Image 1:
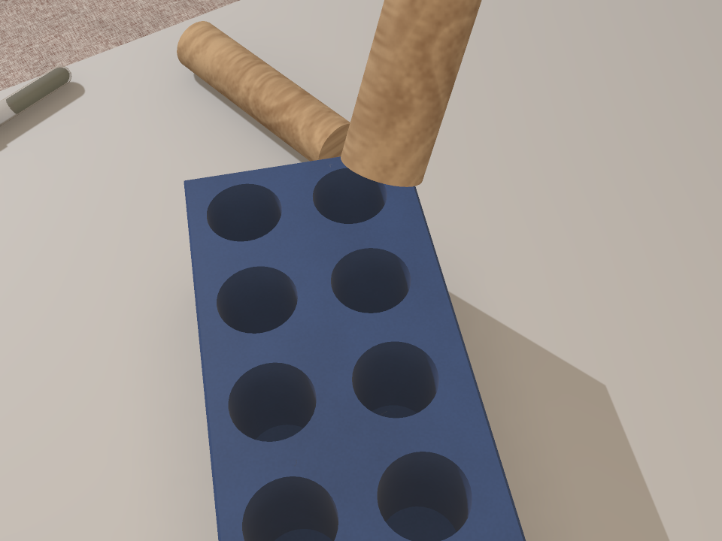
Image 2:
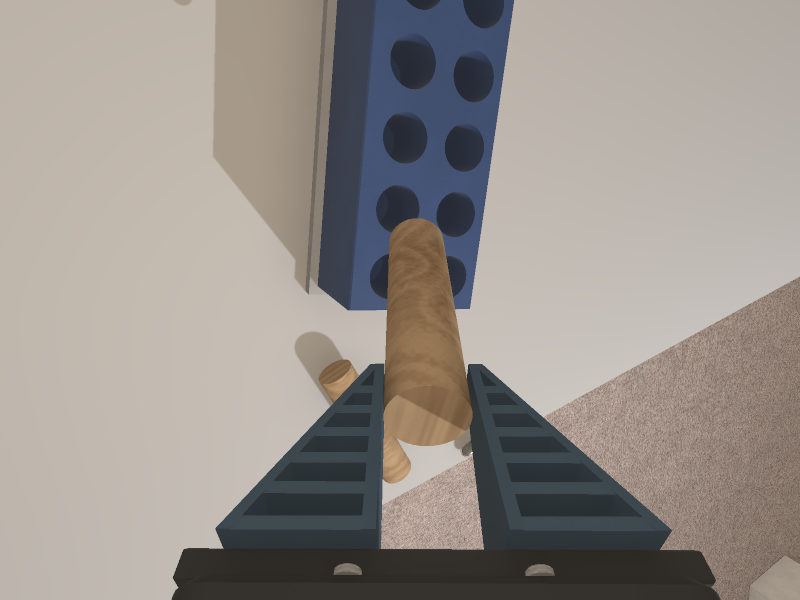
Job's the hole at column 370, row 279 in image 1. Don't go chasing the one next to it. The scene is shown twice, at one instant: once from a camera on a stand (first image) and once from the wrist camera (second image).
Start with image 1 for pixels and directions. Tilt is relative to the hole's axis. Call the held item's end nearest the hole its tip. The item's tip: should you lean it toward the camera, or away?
away

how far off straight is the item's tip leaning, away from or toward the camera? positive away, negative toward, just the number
-27.3°

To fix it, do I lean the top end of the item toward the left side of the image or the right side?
Left side

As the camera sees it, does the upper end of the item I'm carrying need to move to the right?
No

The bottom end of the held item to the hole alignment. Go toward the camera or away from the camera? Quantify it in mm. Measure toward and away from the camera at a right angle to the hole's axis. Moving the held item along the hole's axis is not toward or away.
Toward, 13.9 mm

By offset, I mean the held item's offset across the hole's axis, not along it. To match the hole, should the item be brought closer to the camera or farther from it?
Closer

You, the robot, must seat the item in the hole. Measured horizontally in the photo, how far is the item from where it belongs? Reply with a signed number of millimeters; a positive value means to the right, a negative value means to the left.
+3.5 mm
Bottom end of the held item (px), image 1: (381, 168)
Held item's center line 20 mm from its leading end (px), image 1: (402, 101)
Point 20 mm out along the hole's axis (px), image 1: (370, 239)
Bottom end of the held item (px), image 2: (416, 243)
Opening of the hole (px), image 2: (398, 209)
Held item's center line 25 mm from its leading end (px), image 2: (418, 272)
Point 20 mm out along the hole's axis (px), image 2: (415, 212)
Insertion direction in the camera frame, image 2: [-0.42, -0.24, 0.88]
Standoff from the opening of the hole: 35.4 mm
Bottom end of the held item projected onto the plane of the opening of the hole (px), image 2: (384, 233)
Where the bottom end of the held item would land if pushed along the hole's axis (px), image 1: (381, 244)

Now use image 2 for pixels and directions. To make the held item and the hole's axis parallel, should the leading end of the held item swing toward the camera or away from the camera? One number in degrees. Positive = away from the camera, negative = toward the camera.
-19.7

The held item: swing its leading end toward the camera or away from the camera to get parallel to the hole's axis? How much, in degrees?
Toward, 19.7°
